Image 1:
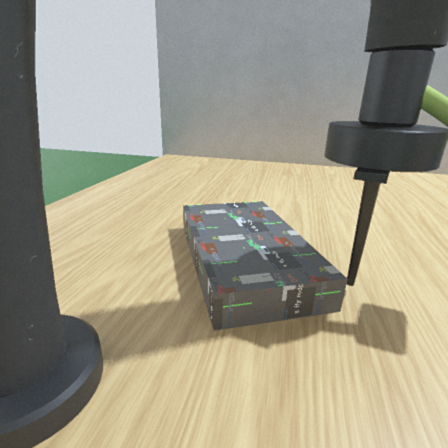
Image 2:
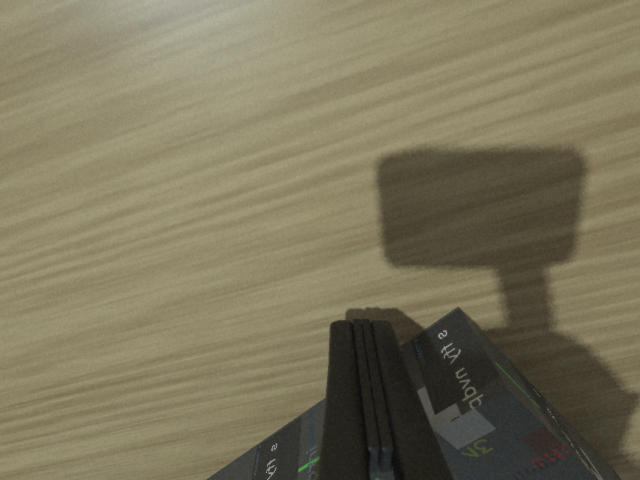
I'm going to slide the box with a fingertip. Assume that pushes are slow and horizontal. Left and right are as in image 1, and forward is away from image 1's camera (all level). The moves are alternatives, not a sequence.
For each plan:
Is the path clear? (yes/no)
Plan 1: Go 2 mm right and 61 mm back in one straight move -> yes
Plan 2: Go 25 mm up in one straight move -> yes
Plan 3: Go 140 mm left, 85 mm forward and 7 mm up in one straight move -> no
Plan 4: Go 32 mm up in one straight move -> yes
